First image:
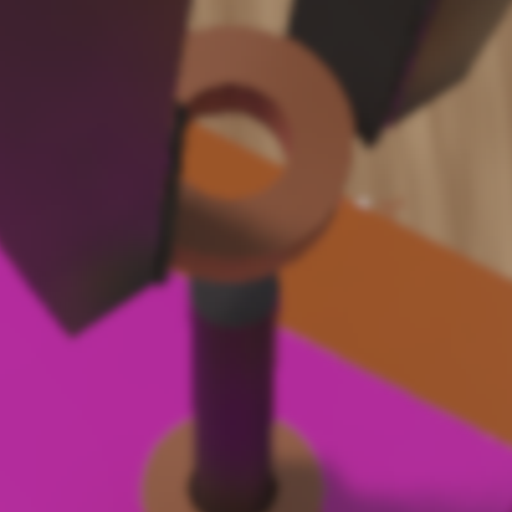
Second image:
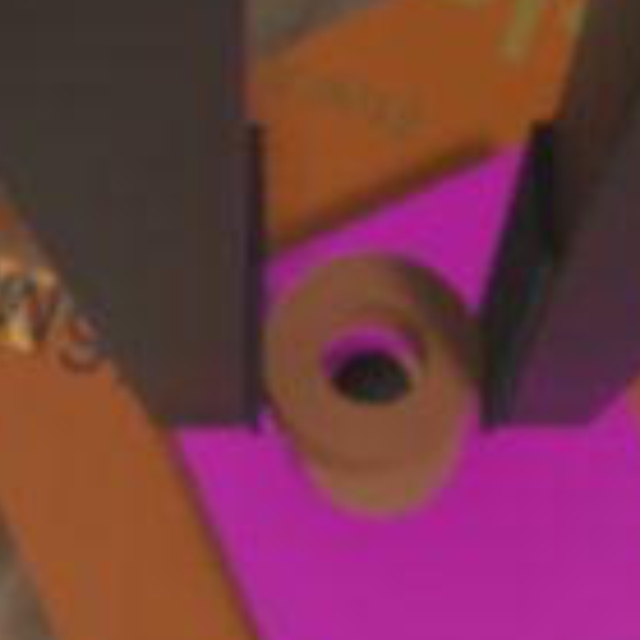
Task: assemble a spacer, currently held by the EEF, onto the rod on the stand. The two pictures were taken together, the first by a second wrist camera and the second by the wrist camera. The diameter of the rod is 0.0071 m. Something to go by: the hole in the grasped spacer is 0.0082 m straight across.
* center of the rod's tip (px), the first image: [234, 286]
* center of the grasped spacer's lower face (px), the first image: [226, 169]
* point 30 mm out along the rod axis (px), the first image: [236, 12]
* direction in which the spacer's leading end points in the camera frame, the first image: [-0.01, 0.17, 0.99]
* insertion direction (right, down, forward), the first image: [0.06, 0.41, 0.91]
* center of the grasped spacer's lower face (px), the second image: [368, 379]
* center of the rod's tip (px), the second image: [371, 391]
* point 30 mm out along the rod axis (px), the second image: [361, 331]
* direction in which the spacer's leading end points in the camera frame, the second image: [-0.01, 0.17, 0.99]
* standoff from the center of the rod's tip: 13.4 mm
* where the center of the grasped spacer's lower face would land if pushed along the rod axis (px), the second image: [372, 402]
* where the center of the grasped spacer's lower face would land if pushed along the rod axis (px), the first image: [226, 278]
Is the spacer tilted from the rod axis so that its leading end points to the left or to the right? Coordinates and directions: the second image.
left
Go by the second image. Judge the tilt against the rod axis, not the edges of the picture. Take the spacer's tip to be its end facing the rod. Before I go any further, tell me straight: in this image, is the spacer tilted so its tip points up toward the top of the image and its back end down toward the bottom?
No
